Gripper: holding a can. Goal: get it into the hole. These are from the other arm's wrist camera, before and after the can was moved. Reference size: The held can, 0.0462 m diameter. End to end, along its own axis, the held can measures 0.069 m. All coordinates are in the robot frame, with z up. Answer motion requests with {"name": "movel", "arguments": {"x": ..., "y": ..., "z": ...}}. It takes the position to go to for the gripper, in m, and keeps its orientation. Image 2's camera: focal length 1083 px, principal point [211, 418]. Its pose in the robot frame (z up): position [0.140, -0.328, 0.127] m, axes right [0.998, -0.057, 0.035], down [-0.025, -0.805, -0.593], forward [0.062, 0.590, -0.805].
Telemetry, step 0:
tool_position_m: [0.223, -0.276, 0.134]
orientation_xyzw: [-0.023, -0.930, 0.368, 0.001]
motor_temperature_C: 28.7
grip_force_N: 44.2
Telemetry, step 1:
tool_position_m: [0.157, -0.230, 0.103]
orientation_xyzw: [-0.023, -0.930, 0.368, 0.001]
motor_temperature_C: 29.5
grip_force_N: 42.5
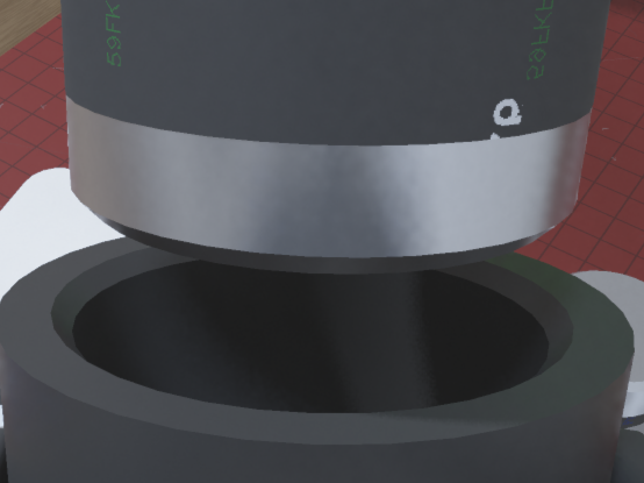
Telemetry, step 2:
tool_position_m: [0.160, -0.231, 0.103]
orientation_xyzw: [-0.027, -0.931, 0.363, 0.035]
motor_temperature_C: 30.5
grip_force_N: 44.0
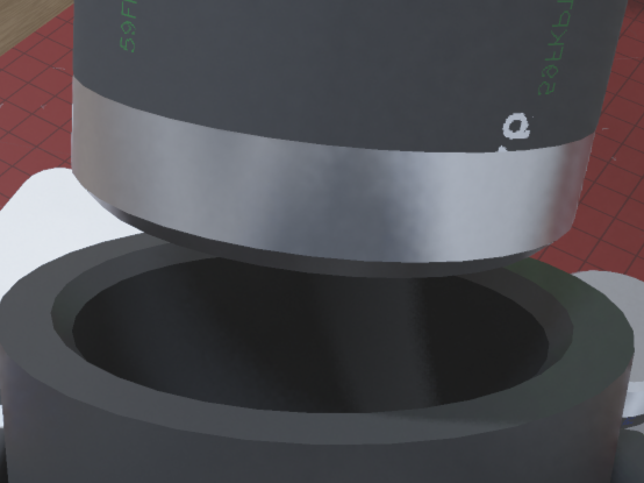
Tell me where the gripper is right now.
[0.160, -0.231, 0.103]
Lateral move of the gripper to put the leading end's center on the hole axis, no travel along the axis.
{"name": "movel", "arguments": {"x": 0.160, "y": -0.228, "z": 0.101}}
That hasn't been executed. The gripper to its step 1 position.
{"name": "movel", "arguments": {"x": 0.157, "y": -0.230, "z": 0.103}}
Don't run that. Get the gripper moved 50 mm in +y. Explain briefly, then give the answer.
Now at [0.160, -0.231, 0.103]
Move by [0.000, 0.050, 0.000]
x: 0.160 + 0.000 = 0.160
y: -0.231 + 0.050 = -0.181
z: 0.103 + 0.000 = 0.103
So: {"name": "movel", "arguments": {"x": 0.160, "y": -0.181, "z": 0.103}}
